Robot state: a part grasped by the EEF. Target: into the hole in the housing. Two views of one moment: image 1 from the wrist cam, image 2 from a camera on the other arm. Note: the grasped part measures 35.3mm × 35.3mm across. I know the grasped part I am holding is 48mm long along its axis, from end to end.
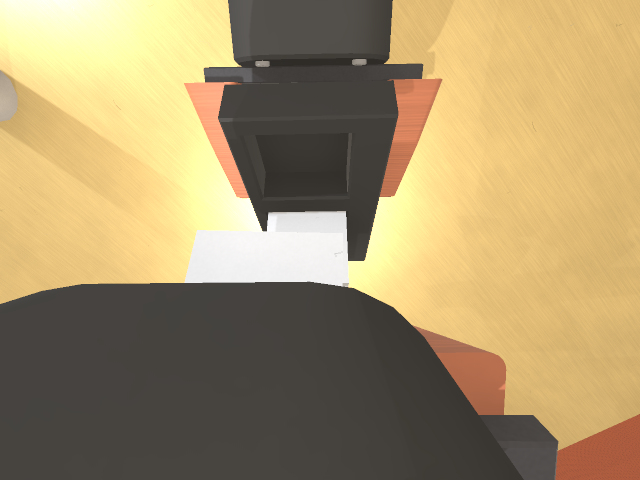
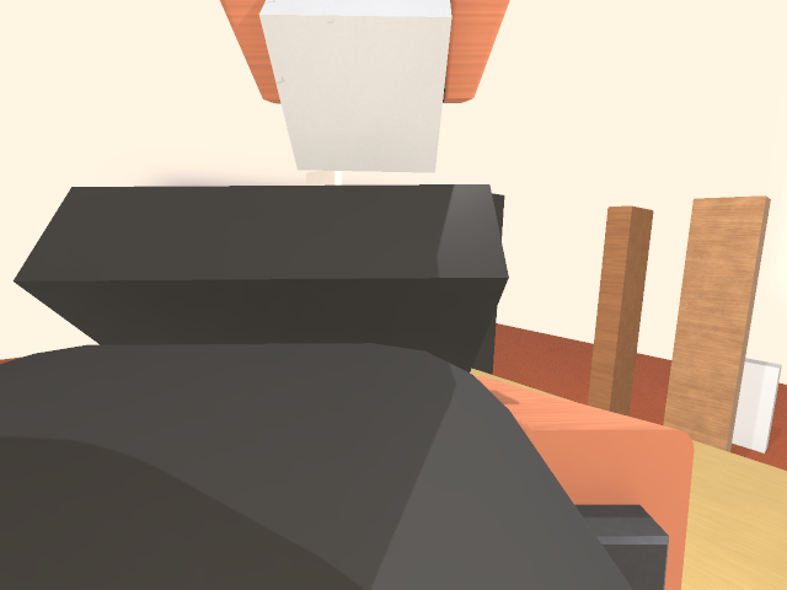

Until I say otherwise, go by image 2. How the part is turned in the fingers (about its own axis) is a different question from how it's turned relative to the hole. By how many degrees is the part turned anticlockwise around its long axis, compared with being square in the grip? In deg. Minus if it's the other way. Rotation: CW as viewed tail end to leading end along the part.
0

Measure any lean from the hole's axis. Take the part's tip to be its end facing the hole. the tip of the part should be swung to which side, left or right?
right

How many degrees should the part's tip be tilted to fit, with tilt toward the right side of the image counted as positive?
2°

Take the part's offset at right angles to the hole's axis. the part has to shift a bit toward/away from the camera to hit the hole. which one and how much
away, 11.3 mm

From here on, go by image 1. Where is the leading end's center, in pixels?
(279, 260)

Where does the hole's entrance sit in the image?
(301, 171)

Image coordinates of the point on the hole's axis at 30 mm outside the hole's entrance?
(299, 243)

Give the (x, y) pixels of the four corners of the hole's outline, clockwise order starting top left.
(243, 137), (352, 135), (347, 197), (263, 199)

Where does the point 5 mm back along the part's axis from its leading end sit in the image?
(277, 277)

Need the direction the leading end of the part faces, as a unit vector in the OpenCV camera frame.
[0.04, -0.89, 0.45]

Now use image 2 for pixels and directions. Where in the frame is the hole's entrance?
(334, 288)

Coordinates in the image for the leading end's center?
(361, 106)

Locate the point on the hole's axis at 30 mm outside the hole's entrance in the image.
(343, 178)

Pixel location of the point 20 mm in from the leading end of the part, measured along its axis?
(367, 59)

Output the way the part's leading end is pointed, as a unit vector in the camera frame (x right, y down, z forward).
[-0.03, 0.84, -0.55]

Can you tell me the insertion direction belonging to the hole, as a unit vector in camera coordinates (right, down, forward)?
[0.01, 0.84, -0.55]

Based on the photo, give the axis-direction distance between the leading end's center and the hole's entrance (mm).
40.8

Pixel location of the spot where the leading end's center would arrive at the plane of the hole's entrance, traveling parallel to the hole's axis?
(353, 251)

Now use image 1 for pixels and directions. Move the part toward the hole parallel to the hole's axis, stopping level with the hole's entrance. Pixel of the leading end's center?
(286, 151)
